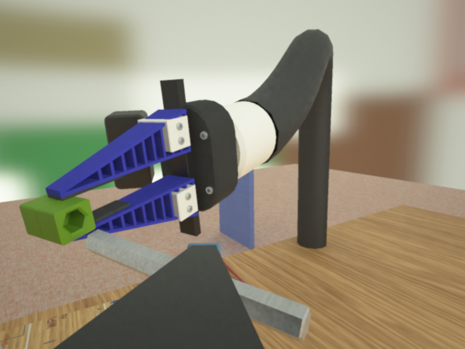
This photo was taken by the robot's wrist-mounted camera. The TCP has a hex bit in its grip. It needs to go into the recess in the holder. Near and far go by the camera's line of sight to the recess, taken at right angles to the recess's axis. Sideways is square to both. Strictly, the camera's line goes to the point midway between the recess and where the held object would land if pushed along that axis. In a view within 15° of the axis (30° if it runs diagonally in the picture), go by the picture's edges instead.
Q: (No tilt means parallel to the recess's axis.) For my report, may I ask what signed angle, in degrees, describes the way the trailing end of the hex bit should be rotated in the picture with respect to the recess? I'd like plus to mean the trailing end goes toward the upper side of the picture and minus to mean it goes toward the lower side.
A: +3.6°

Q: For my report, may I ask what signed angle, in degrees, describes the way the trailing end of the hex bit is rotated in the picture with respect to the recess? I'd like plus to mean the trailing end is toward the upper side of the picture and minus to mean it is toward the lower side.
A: -3.6°

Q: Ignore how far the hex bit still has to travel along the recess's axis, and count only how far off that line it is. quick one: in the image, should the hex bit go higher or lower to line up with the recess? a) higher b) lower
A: a
